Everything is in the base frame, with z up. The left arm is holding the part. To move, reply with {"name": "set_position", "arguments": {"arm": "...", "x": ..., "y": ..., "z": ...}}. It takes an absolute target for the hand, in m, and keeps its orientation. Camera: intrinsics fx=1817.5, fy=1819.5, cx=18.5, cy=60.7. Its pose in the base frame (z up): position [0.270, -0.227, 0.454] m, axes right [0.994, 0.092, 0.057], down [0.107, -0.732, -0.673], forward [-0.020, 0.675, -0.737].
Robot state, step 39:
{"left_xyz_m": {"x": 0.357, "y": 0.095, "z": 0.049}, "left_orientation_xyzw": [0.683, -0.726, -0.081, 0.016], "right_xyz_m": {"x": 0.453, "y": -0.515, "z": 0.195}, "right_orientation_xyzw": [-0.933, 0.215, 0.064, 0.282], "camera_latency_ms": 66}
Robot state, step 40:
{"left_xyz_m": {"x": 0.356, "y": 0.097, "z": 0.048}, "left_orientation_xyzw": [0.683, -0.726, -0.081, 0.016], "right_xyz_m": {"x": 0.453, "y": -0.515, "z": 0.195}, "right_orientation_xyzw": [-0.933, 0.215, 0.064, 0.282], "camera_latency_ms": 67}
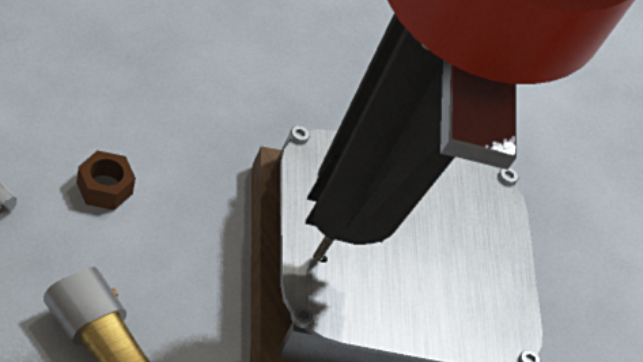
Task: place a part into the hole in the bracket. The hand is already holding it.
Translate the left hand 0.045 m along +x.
{"name": "set_position", "arguments": {"arm": "left", "x": 0.401, "y": 0.097, "z": 0.048}}
